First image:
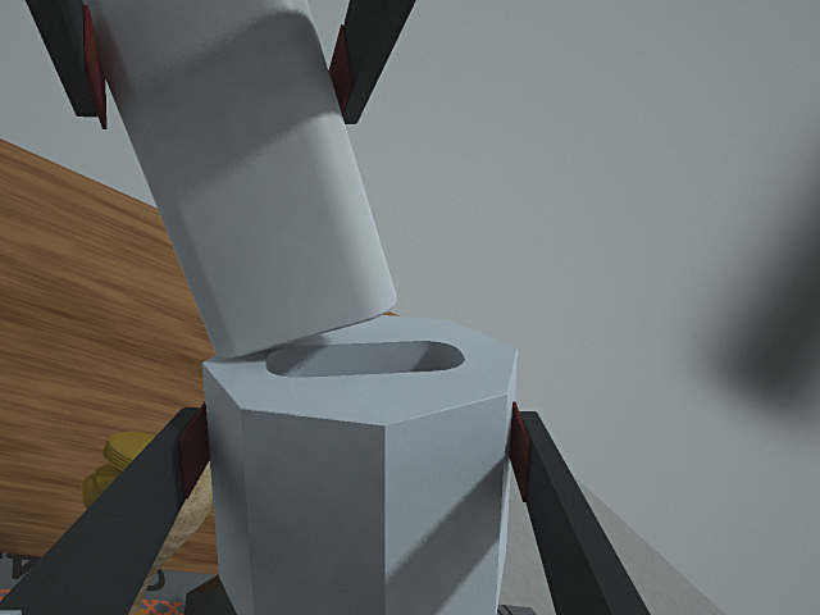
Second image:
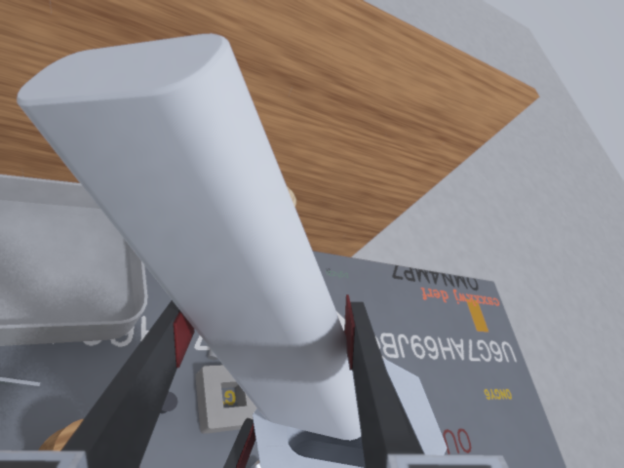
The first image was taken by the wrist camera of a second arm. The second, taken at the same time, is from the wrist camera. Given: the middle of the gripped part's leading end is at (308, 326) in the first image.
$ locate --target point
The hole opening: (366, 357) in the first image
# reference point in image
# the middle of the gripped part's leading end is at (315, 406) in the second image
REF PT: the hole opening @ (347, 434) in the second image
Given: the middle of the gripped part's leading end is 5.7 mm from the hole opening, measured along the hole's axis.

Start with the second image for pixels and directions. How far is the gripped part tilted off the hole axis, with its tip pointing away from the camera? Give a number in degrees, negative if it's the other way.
-1

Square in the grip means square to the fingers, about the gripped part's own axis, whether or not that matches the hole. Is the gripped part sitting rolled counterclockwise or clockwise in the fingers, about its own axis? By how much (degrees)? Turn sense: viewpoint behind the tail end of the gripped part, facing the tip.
Clockwise, 19°

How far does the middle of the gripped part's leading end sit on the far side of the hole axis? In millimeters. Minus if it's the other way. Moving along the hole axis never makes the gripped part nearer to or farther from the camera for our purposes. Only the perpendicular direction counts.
5.7

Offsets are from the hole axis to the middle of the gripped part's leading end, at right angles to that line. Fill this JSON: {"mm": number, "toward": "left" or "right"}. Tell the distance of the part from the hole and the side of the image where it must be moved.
{"mm": 11.9, "toward": "right"}

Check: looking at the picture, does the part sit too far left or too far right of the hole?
Too far left

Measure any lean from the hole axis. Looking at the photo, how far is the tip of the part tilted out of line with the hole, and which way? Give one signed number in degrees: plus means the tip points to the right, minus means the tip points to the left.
17°

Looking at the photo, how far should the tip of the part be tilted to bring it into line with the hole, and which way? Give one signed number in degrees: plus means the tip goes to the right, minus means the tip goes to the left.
-17°

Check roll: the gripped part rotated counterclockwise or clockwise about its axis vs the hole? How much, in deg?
Clockwise, 9°

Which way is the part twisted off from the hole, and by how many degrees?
Clockwise, 9°
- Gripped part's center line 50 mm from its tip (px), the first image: (225, 91)
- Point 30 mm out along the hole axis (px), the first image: (364, 216)
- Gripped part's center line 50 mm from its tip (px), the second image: (269, 327)
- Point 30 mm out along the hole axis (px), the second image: (354, 400)
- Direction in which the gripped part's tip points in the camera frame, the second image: [0.26, 0.68, 0.69]
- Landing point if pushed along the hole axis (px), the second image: (315, 412)
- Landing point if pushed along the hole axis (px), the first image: (308, 351)
